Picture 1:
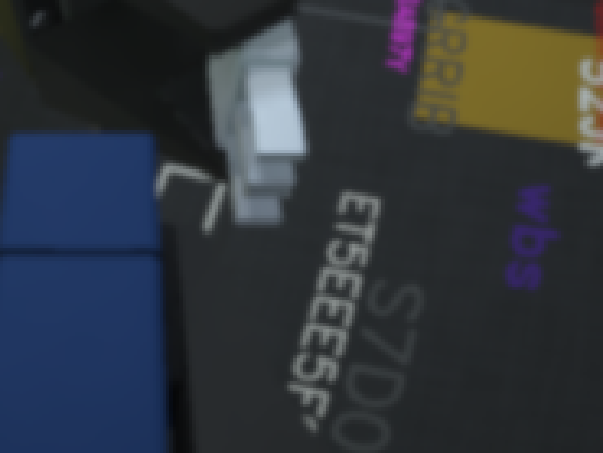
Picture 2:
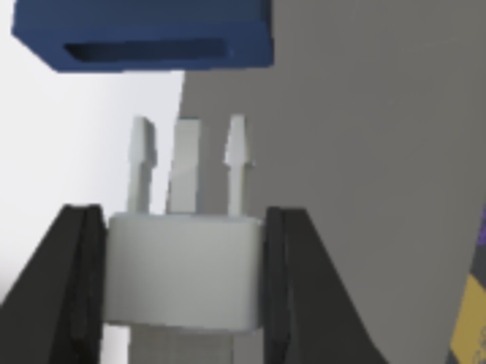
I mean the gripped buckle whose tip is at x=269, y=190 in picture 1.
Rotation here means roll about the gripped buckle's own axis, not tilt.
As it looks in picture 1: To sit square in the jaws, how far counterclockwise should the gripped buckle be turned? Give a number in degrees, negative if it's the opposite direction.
12
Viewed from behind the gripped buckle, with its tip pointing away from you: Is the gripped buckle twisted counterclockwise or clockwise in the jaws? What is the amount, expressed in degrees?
Counterclockwise, 12°
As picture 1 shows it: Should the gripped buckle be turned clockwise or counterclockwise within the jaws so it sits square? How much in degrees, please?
Counterclockwise, 12°
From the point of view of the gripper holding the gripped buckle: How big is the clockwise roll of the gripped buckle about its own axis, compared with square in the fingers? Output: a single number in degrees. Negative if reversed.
-12
